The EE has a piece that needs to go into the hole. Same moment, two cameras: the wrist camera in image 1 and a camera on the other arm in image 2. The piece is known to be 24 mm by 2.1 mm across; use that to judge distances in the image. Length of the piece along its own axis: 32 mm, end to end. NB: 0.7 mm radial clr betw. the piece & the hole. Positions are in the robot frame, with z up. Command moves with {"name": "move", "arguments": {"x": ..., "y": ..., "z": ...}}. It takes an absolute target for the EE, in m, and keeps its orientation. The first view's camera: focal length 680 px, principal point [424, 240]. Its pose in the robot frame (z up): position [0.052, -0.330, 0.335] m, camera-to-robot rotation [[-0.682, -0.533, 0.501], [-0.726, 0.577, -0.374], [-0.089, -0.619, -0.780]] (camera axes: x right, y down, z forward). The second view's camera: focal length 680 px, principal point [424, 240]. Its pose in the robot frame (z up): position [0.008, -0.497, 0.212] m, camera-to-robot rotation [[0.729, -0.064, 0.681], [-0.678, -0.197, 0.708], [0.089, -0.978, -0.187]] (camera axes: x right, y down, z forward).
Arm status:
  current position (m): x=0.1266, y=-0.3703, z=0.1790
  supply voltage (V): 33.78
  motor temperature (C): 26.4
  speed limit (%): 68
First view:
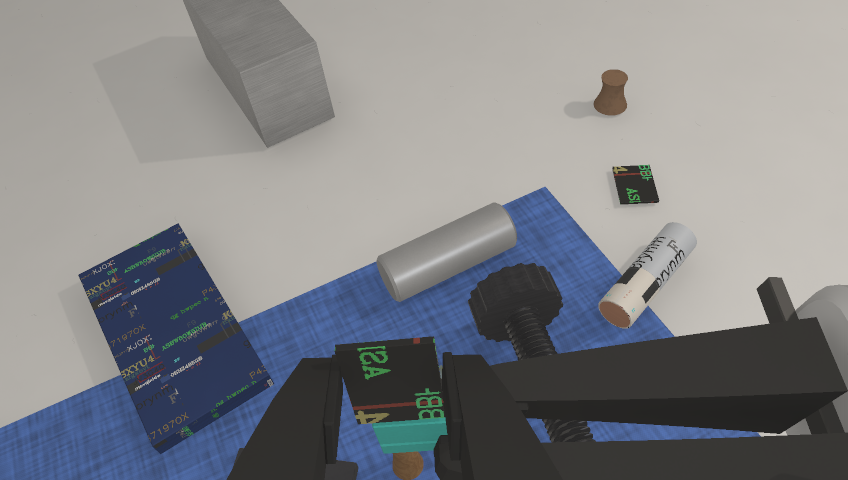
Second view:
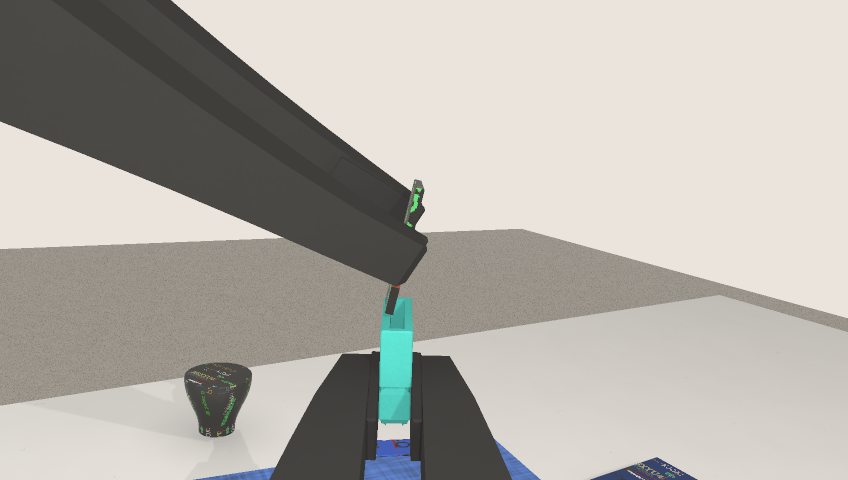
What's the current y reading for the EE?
-0.3703 m

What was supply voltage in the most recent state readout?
33.78 V

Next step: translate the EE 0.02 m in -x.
{"name": "move", "arguments": {"x": 0.1066, "y": -0.3703, "z": 0.1790}}
